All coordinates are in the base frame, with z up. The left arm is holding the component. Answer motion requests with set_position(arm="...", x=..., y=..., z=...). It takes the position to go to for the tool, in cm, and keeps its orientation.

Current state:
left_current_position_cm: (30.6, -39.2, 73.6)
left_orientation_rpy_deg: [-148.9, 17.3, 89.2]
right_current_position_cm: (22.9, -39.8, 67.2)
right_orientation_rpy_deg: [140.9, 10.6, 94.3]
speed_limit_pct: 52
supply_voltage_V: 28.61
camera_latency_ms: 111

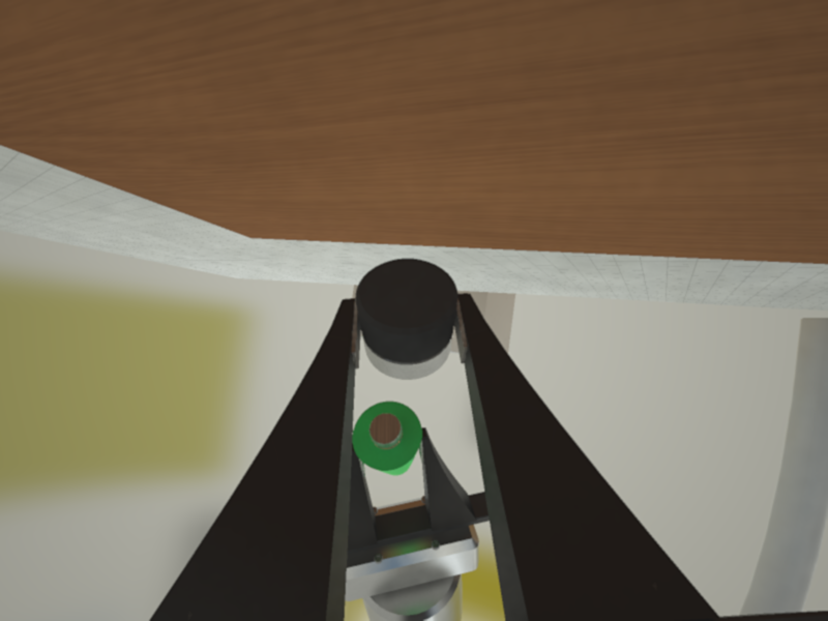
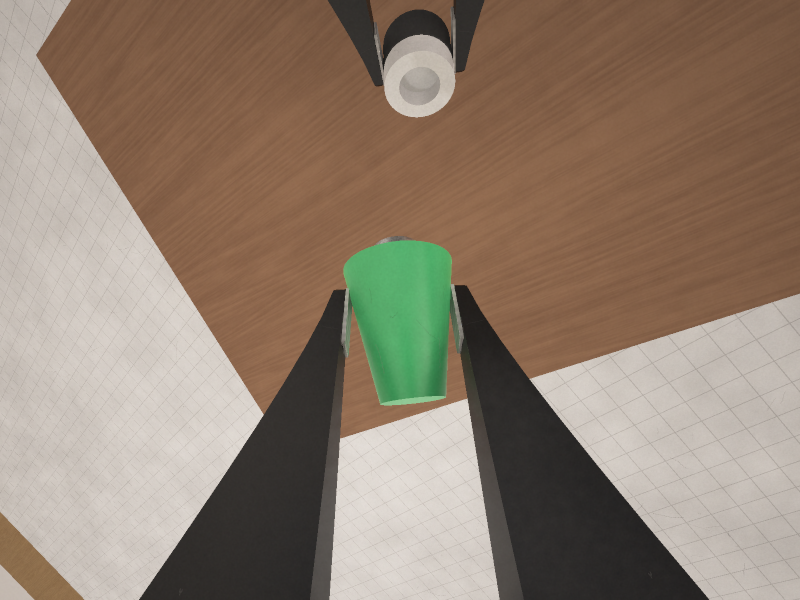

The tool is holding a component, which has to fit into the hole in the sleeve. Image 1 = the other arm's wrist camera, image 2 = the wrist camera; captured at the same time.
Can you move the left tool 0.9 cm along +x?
set_position(arm="left", x=31.5, y=-39.2, z=73.6)
